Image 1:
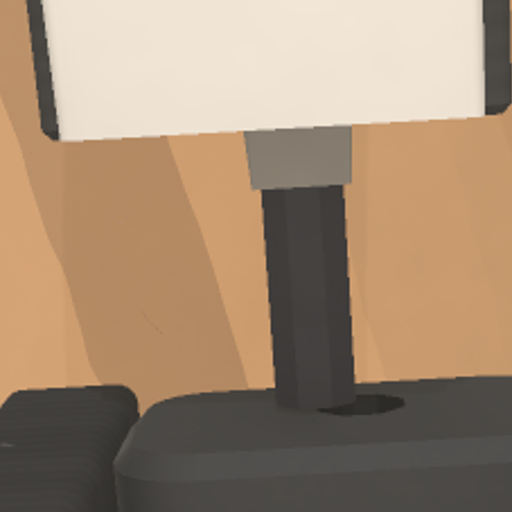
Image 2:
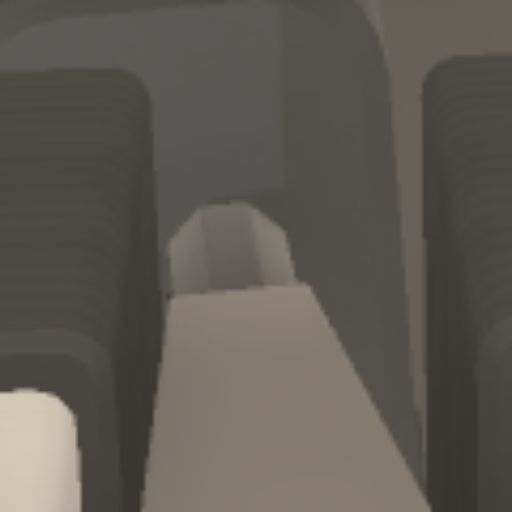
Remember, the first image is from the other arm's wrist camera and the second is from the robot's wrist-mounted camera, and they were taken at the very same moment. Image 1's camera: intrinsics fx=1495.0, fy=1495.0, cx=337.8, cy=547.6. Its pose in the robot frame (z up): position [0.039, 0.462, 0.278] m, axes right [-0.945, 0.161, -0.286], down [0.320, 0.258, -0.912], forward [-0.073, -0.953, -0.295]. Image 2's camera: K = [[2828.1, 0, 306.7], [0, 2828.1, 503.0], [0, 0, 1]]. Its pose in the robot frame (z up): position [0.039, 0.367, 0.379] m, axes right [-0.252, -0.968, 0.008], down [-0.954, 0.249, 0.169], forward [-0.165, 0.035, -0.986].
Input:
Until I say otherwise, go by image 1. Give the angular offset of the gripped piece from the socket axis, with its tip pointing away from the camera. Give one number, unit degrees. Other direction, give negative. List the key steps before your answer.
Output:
If it were straight, the gripped piece would be seen about 77° from end-on
It's seen about 81° from end-on
Its back end leans 81 - 77 = 4° away from the camera, so its tip points toward the camera
Answer: -4

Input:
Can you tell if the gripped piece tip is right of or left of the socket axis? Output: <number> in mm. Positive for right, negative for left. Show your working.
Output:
Tip at (316, 402), socket at (360, 404)
Gap along the axis ≈ 0.3 mm
Pushed straight in, it lands at (316, 406)
Its miss has a component of 43.7 px left
Scale that way ≈ 16.12 px/mm
Offset = 43.7 / 16.12 = 2.7 mm
Answer: -2.7
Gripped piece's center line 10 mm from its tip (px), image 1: (305, 238)
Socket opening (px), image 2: (231, 316)
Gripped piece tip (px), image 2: (228, 258)
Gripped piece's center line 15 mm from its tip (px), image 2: (249, 380)
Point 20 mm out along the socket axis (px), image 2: (226, 498)
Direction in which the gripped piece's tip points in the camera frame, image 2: [-0.08, -0.38, 0.92]
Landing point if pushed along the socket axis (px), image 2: (228, 256)
